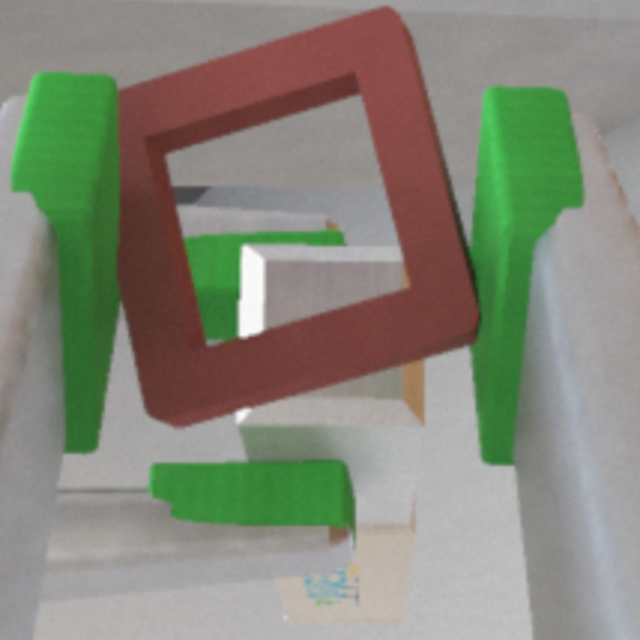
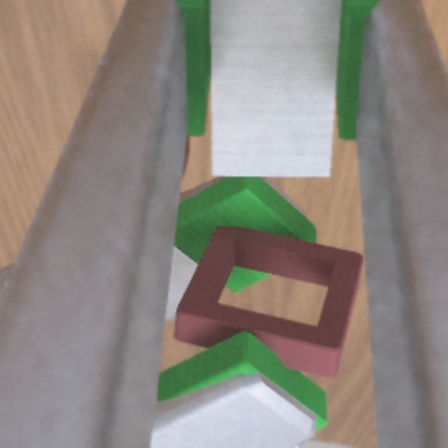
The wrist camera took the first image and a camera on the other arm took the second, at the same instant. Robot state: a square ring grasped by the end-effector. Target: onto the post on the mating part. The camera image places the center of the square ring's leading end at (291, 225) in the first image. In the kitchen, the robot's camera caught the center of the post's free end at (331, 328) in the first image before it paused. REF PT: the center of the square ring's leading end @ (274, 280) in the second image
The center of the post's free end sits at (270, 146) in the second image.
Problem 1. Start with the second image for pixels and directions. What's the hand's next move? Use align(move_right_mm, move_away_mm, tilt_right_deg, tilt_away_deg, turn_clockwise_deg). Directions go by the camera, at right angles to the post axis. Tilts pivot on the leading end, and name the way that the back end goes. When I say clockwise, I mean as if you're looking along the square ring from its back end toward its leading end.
align(-1.3, 2.7, 4, 13, 14)
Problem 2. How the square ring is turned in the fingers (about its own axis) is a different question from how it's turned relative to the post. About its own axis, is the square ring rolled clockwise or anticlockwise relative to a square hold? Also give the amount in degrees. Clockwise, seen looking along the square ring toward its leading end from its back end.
15 degrees anticlockwise
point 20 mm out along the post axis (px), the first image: (328, 264)
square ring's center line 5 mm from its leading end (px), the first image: (274, 210)
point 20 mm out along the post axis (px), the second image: (267, 240)
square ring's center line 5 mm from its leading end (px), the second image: (271, 306)
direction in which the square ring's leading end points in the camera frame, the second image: [0.10, -0.93, -0.35]
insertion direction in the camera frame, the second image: [0.02, -0.83, -0.55]
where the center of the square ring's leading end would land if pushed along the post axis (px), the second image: (278, 159)
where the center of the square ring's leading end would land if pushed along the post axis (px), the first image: (301, 315)
